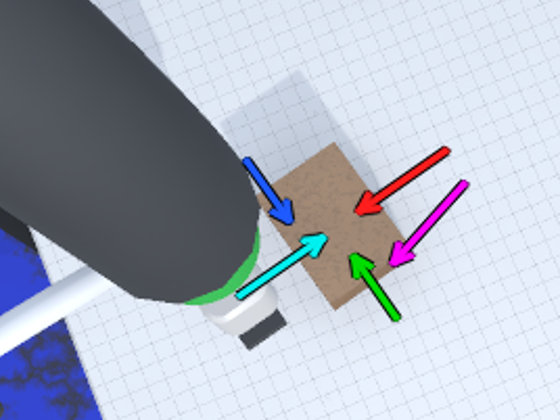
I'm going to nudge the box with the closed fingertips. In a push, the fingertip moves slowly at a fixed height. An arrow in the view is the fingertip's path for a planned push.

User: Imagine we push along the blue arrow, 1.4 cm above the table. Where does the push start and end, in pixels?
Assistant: From (246, 160) to (289, 220)

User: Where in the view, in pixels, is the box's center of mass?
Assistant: (334, 226)

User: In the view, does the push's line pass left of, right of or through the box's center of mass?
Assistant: Left of it

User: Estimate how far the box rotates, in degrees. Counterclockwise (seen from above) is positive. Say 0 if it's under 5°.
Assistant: 14
